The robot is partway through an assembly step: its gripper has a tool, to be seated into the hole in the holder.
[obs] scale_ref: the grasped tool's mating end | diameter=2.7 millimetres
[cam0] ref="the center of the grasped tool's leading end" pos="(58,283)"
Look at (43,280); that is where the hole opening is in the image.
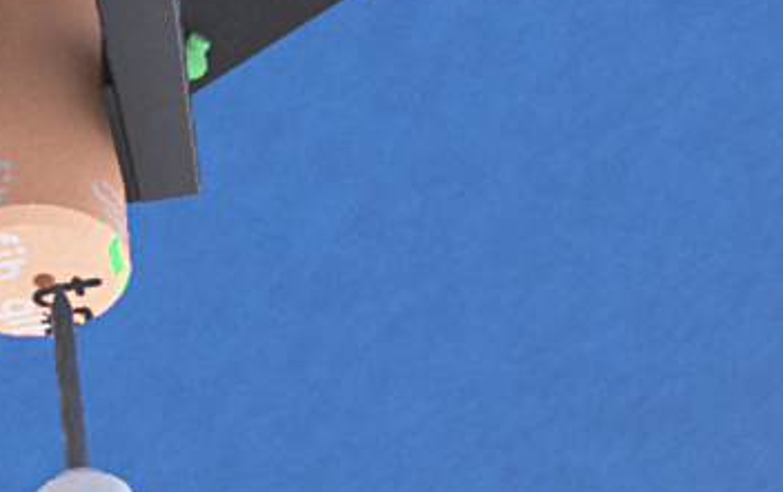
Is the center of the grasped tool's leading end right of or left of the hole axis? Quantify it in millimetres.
right, 1.9 mm

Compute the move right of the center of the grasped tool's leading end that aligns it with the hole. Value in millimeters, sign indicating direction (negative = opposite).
-1.9

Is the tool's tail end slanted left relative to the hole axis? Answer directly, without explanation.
no

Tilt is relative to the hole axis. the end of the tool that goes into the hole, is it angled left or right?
left

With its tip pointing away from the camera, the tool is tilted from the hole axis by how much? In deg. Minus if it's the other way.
3

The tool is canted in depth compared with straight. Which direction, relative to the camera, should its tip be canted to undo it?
Toward the camera
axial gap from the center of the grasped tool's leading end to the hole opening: 18.6 mm
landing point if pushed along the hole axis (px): (55,171)

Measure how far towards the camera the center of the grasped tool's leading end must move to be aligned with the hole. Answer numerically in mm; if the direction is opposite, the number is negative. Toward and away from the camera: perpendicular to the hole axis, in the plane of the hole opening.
-22.2

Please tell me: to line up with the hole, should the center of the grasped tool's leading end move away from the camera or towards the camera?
away
